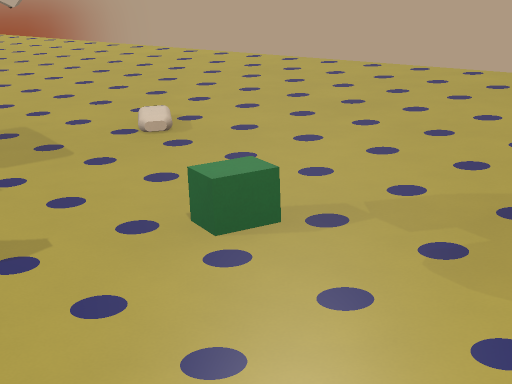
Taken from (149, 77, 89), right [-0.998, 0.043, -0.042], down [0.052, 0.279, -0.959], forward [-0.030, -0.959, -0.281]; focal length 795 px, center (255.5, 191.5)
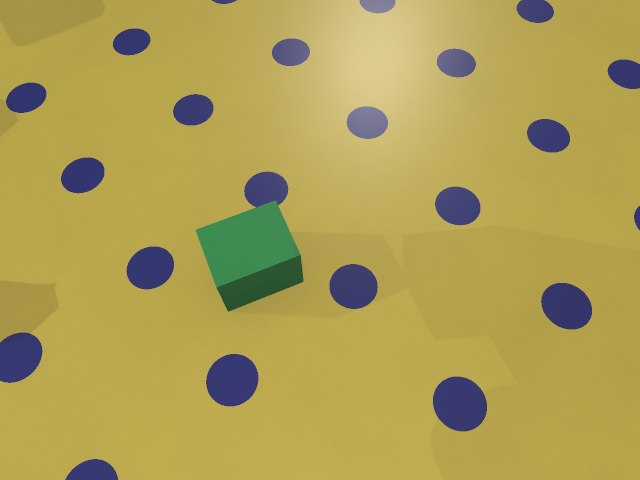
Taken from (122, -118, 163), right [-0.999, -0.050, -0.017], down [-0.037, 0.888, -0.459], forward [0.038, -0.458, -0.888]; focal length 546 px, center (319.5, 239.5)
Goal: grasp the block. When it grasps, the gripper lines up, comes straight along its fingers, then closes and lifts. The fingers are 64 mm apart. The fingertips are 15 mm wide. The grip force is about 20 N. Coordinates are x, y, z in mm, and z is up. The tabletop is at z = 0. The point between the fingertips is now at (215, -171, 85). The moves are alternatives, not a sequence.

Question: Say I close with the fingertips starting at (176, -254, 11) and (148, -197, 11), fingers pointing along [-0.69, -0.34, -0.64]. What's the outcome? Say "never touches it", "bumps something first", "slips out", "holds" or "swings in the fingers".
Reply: bumps something first

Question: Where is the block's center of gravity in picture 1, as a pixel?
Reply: (234, 194)

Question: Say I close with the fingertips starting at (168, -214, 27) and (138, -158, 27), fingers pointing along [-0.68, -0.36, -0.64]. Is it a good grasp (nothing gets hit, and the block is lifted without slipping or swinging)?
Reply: No
